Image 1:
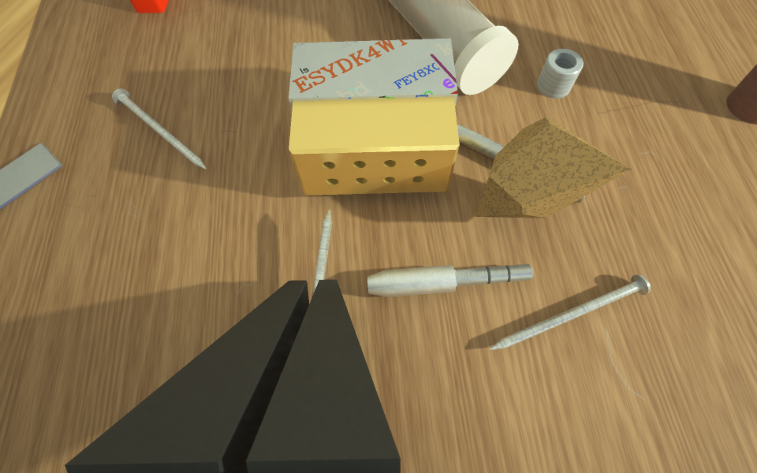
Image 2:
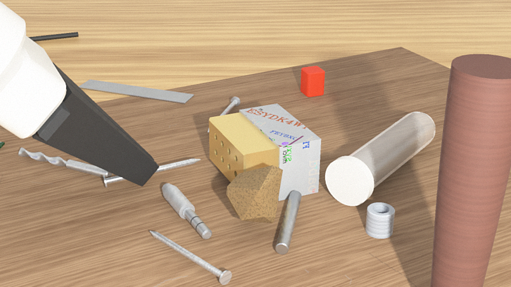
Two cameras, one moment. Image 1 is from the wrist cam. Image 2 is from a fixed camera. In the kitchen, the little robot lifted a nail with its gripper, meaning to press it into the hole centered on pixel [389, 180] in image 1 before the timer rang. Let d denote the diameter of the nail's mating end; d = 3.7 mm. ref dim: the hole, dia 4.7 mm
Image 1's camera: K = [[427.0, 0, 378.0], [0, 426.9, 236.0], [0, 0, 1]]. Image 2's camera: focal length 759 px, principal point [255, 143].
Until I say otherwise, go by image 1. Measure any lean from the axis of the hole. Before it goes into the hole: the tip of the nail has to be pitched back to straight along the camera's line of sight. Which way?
Away from the lens
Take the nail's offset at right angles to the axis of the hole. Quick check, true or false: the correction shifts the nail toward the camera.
True
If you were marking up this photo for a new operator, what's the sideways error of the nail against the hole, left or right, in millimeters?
Left, 23.6 mm
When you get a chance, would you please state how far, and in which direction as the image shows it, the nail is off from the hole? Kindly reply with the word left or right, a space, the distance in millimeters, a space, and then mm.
left 23.6 mm
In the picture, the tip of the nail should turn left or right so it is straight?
left
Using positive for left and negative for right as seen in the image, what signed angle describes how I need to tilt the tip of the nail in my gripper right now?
6°
